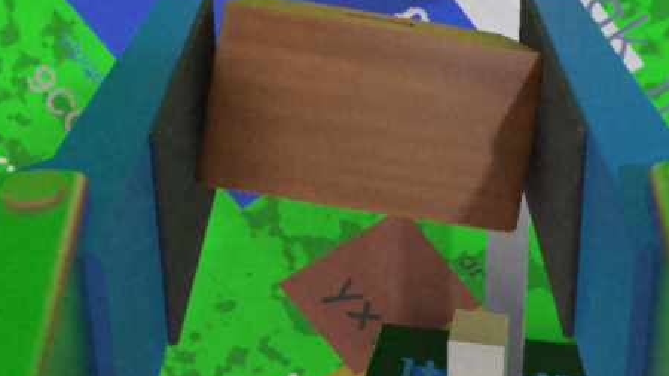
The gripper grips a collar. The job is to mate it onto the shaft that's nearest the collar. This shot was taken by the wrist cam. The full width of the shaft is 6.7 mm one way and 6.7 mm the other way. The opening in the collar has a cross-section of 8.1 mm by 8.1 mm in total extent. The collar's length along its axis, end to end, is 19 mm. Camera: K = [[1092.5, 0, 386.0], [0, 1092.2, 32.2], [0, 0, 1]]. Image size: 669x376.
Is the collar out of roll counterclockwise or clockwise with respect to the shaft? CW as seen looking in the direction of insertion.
Counterclockwise

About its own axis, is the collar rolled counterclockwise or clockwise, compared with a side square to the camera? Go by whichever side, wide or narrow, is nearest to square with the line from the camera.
Counterclockwise

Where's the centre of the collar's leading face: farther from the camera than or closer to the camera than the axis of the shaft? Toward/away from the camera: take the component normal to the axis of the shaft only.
Closer

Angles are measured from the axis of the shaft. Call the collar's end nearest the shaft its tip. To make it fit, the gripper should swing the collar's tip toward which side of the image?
Right

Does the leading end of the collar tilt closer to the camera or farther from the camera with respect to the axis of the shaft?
Closer

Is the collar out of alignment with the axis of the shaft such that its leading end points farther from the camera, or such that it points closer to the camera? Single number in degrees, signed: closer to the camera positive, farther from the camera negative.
16.8
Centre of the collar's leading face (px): (354, 177)
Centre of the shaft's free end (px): (479, 327)
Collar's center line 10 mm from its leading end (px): (368, 93)
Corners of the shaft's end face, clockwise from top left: (455, 308), (509, 314), (504, 346), (448, 340)
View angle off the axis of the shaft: 55.3 degrees
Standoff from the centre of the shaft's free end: 20.9 mm
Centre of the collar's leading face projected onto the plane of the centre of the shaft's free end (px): (356, 331)
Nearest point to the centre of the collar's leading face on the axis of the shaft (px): (484, 174)
